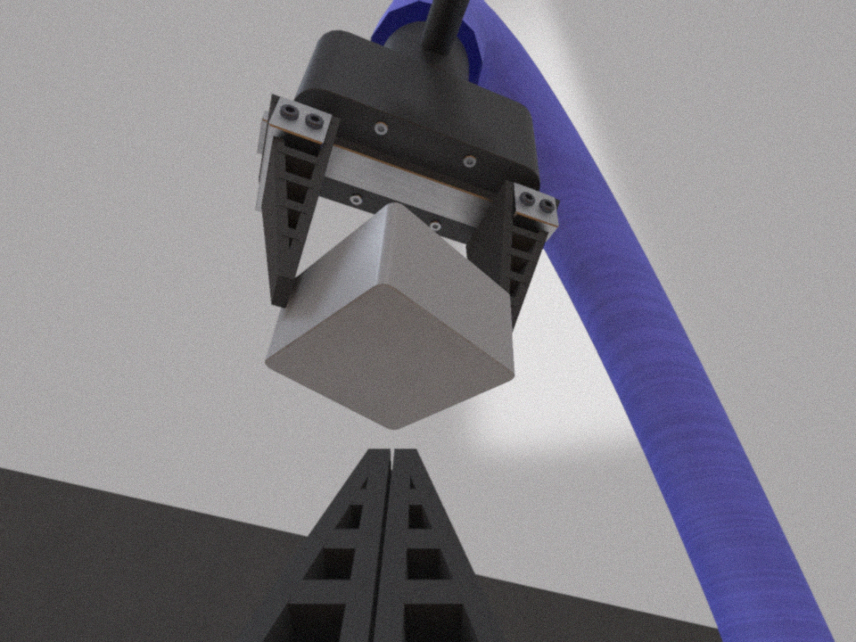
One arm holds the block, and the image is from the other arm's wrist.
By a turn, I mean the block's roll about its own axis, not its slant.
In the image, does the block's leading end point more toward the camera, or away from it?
Toward

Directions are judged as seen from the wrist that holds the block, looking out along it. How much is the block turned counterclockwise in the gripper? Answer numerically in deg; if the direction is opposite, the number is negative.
24.9

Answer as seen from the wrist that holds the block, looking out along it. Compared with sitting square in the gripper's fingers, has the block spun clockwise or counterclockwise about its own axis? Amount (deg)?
24.9 degrees counterclockwise

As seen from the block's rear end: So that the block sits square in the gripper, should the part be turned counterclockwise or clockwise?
Clockwise
